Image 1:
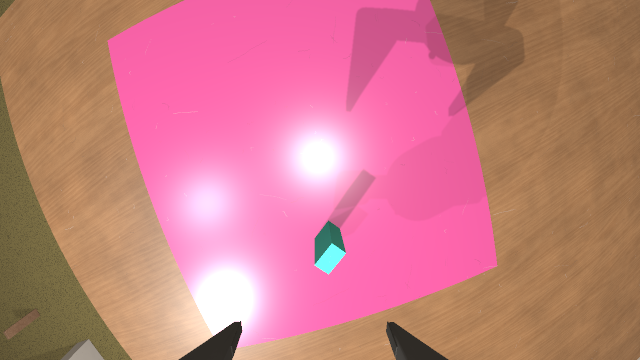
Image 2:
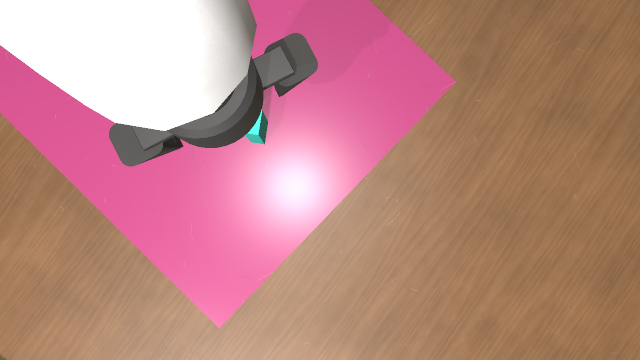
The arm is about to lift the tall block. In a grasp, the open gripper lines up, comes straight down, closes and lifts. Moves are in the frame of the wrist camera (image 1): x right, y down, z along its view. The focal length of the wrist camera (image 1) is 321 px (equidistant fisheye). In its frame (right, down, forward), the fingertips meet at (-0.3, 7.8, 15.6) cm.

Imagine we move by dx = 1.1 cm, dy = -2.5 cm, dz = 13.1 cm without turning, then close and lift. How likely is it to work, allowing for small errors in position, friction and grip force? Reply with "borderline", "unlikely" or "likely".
likely

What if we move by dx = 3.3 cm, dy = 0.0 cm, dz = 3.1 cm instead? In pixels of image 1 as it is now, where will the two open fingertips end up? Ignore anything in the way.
(306, 306) and (427, 302)

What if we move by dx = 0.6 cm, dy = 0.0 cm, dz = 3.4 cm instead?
(264, 303) and (385, 302)

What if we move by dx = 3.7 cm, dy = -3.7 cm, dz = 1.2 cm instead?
(311, 255) and (448, 252)

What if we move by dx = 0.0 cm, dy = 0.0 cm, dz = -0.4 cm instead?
(240, 328) and (387, 329)

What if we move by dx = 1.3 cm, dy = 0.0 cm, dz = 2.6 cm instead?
(271, 309) and (398, 307)

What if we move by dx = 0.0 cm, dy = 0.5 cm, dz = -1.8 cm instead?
(234, 350) and (392, 351)
